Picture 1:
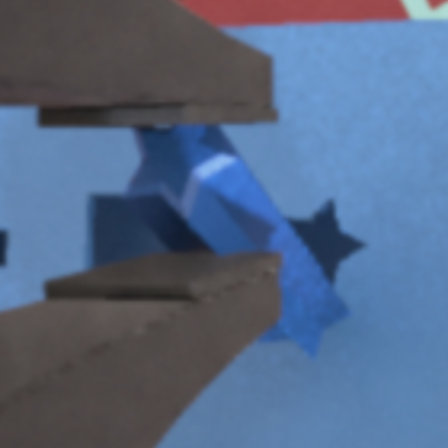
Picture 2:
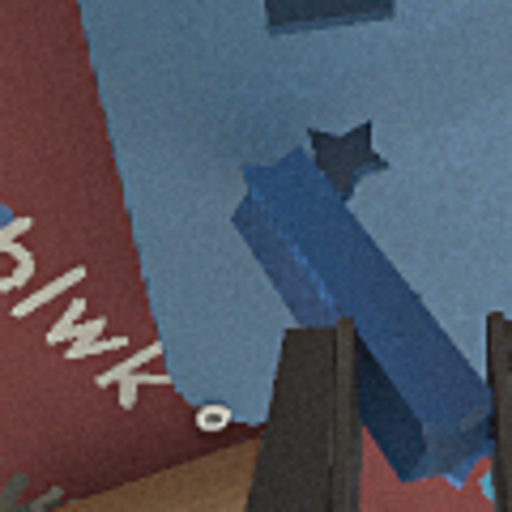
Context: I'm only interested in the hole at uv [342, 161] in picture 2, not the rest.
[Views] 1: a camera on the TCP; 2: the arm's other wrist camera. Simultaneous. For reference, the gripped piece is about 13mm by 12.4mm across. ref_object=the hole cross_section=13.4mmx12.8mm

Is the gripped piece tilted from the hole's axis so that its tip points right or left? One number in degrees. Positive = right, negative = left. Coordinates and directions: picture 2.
-14

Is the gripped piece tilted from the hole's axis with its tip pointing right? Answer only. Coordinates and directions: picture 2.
no

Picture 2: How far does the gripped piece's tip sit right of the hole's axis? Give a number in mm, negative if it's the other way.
-10

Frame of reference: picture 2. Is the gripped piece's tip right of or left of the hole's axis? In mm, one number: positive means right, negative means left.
-10
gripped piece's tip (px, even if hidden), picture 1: (304, 316)
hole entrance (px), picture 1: (316, 246)
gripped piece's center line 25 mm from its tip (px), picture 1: (249, 250)
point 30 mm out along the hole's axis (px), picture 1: (251, 217)
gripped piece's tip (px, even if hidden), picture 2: (272, 186)
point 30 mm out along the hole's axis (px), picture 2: (387, 309)
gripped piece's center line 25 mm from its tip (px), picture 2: (353, 299)
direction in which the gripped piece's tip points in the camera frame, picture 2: [-0.41, -0.61, 0.67]
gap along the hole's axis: 4 mm
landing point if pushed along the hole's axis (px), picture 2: (268, 169)
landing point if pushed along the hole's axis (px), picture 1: (312, 318)

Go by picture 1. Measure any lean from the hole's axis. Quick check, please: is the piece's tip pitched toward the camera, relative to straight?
Yes

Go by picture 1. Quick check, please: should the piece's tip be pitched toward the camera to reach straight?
No
